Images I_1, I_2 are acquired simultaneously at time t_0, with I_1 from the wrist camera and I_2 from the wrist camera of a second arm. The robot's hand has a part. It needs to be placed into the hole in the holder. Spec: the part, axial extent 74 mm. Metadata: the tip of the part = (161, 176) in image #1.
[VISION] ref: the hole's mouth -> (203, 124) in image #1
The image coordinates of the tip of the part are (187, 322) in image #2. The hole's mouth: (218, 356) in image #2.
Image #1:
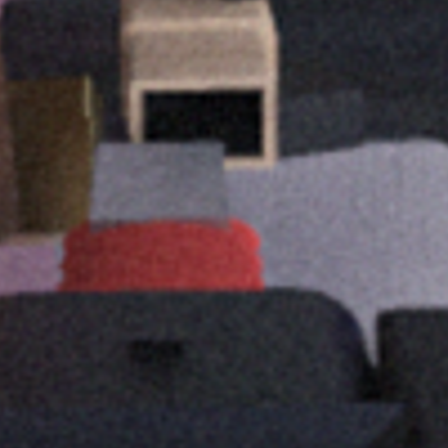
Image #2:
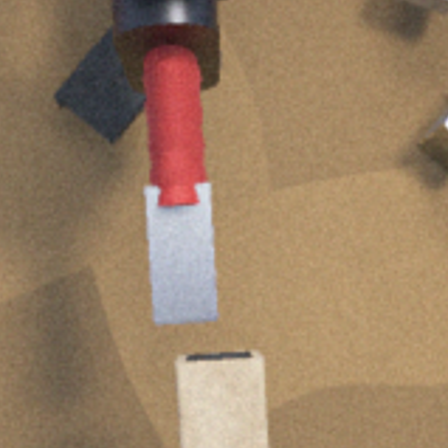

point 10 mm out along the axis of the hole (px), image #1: (206, 158)
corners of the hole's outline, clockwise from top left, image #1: (140, 90), (264, 86), (265, 158), (142, 161)
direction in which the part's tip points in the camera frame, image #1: [0.04, -0.29, 0.96]
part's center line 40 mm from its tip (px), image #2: (171, 64)
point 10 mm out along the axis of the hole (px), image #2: (215, 288)
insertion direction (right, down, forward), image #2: [0.06, 1.00, 0.01]
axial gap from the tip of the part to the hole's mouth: 5 mm
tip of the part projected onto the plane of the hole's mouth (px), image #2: (189, 355)
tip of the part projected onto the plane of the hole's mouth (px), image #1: (160, 158)
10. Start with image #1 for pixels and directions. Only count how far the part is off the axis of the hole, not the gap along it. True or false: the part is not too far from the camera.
False
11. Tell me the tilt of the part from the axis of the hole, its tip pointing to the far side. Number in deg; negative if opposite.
0
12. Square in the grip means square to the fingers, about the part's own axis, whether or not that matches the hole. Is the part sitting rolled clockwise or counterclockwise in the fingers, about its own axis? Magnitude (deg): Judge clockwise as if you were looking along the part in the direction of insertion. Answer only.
0 deg
